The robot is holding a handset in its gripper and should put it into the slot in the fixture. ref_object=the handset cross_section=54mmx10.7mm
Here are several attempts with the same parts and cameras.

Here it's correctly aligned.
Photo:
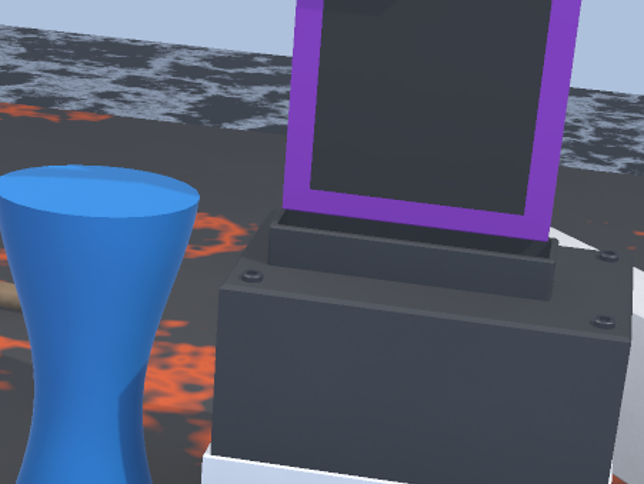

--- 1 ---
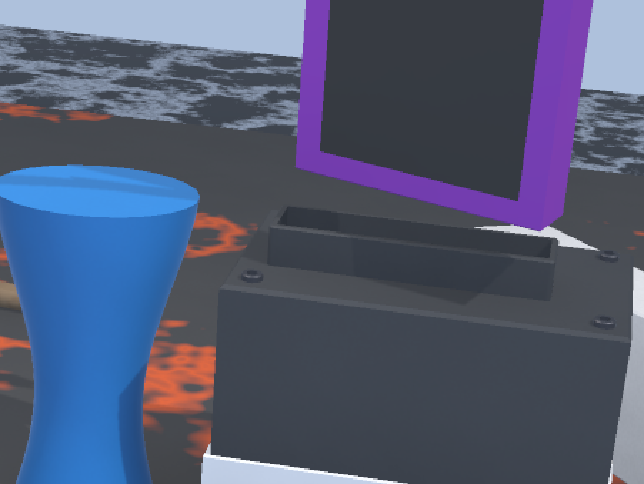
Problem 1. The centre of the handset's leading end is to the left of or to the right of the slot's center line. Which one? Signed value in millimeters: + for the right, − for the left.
1.3
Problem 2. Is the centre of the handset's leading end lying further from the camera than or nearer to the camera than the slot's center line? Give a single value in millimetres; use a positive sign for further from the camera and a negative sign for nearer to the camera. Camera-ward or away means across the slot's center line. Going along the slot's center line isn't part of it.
-7.3
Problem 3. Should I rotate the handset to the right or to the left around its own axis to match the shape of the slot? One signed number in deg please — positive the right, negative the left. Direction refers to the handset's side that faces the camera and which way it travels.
20
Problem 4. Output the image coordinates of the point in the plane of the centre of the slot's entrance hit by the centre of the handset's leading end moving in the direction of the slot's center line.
(420, 244)
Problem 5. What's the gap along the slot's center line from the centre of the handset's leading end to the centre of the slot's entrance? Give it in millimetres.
10.9 mm

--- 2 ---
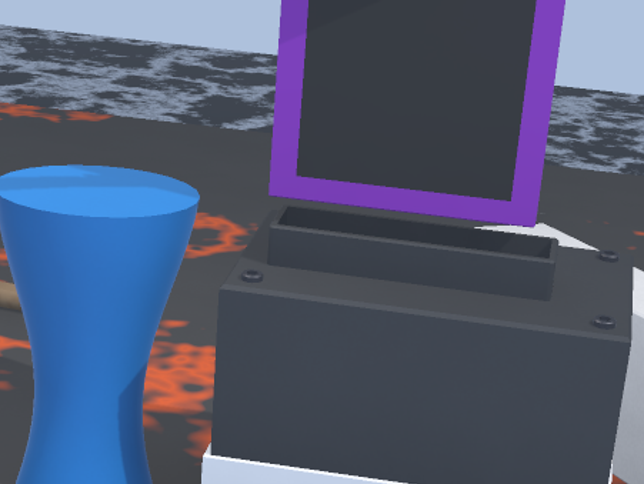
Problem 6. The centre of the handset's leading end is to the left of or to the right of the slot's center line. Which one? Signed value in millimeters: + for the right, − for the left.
-3.0
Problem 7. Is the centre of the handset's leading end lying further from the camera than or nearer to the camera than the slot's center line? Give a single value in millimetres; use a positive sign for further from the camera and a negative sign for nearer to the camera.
0.4
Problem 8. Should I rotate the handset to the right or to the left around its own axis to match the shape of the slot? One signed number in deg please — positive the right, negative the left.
-1
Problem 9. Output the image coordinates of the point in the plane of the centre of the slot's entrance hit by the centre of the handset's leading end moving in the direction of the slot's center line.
(400, 229)
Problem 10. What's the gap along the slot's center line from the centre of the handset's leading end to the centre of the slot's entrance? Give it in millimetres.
5.5 mm

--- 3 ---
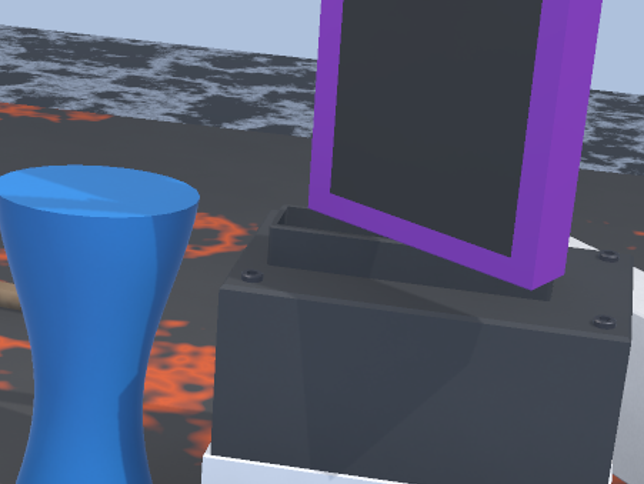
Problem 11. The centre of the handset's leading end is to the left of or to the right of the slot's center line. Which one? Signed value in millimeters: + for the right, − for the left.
3.4
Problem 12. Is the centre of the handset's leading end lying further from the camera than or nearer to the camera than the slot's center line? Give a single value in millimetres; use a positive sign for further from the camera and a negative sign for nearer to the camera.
-20.0
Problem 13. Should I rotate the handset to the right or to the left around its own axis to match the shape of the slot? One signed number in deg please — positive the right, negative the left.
30
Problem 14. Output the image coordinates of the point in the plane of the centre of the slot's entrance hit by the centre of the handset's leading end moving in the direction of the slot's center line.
(428, 266)
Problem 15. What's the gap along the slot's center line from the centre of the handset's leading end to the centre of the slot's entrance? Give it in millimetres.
5.1 mm

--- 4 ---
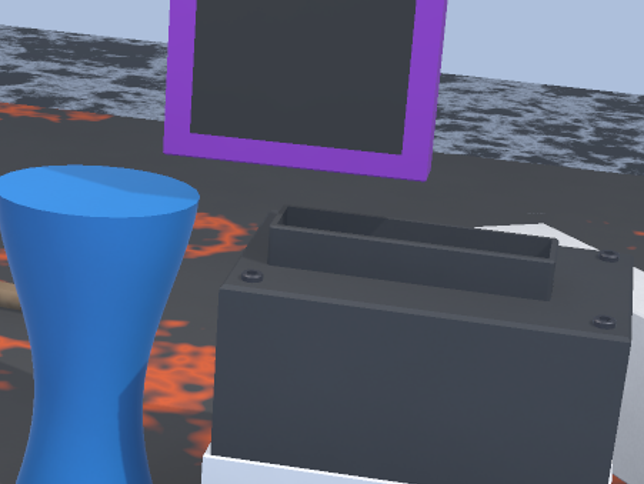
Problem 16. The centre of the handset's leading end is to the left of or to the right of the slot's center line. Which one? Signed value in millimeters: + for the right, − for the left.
-25.3
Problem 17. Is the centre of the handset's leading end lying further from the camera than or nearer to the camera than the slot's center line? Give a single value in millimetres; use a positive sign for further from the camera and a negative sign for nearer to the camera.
5.2
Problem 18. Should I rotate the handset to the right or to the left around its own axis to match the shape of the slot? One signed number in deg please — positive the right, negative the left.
-1
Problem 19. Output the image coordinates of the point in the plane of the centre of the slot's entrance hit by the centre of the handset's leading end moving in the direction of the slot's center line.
(293, 213)
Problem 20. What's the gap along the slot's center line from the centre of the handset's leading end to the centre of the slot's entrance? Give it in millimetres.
10.8 mm

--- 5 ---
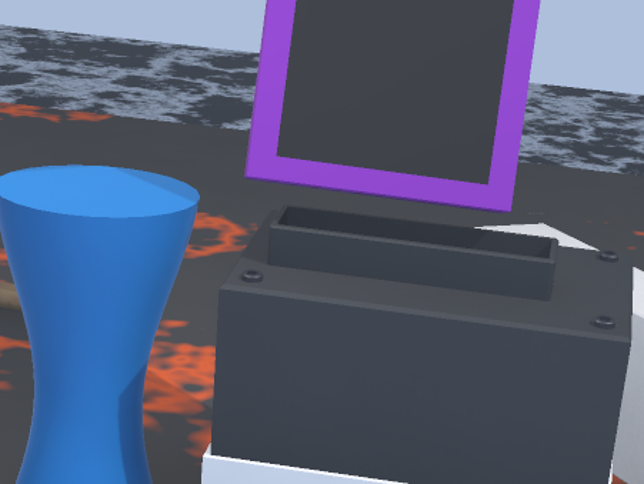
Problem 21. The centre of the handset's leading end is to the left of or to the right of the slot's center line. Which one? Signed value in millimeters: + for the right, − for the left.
-8.7
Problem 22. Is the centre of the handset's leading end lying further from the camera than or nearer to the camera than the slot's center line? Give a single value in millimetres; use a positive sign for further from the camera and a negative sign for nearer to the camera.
1.7
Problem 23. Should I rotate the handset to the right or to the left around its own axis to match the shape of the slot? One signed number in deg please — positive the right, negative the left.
-13
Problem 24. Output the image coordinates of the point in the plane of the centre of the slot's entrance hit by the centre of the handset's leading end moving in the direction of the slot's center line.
(373, 225)
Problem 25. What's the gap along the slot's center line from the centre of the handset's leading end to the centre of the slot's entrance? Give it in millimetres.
6.3 mm

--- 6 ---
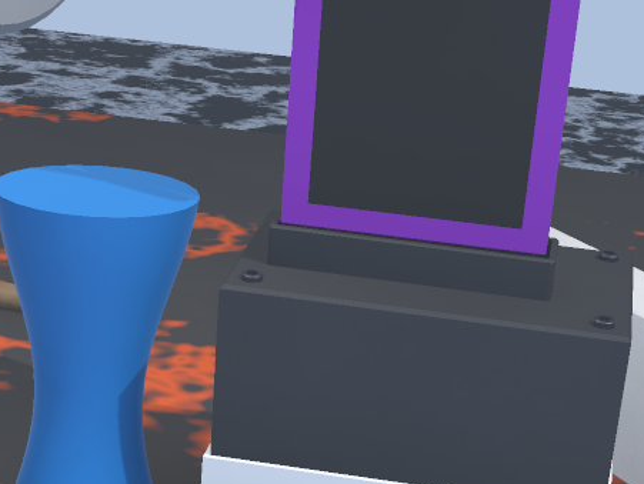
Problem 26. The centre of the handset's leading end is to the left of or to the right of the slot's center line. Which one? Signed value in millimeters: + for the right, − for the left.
-0.1
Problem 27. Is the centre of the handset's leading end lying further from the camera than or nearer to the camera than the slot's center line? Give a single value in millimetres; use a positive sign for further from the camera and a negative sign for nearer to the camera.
-0.6
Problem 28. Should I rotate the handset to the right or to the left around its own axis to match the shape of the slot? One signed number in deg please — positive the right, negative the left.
0
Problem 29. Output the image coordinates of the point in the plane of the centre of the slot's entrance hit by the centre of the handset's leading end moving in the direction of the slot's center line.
(414, 232)
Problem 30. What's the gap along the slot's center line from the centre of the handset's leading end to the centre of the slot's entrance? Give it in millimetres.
0.2 mm

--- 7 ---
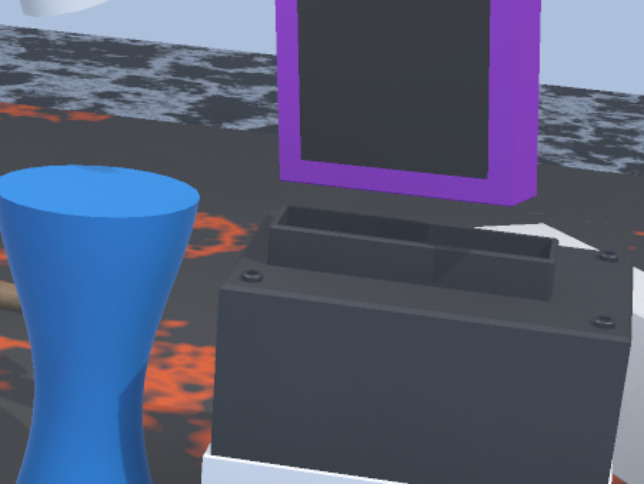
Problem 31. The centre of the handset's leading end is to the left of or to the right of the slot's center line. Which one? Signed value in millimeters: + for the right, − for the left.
-3.0
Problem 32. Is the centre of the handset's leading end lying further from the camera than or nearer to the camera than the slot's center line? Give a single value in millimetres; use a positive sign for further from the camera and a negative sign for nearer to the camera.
1.9
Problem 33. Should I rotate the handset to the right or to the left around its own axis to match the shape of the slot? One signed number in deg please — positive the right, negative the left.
23
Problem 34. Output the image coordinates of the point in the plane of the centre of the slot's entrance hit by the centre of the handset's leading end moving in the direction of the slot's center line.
(400, 227)
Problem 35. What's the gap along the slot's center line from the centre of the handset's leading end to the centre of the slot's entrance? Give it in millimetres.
8.3 mm
